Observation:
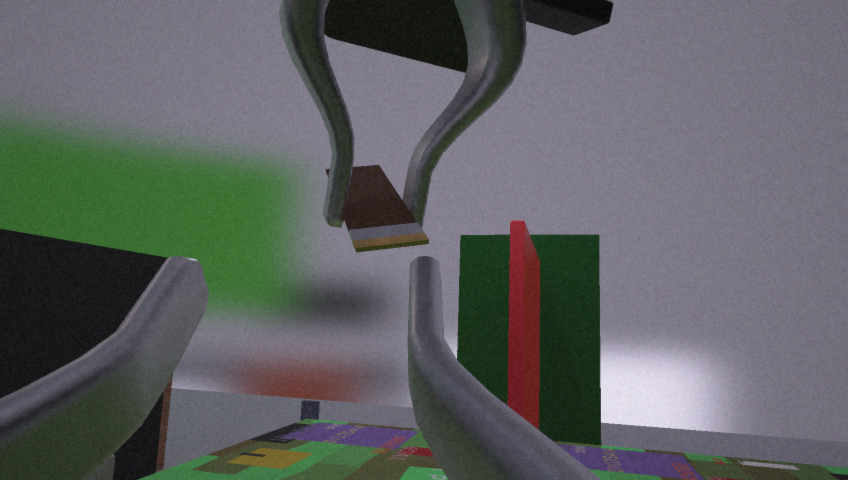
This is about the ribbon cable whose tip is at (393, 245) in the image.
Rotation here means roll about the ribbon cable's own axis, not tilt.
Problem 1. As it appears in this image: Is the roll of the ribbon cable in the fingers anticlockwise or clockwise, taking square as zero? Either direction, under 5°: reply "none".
Anticlockwise
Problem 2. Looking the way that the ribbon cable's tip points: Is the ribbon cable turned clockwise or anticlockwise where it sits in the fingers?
Clockwise
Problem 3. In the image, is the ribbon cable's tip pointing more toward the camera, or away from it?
Toward
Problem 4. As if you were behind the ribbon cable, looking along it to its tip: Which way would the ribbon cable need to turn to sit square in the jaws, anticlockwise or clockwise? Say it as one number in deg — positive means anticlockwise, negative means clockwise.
15
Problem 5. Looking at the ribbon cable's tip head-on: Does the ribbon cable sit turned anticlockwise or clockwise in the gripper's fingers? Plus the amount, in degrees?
15° anticlockwise
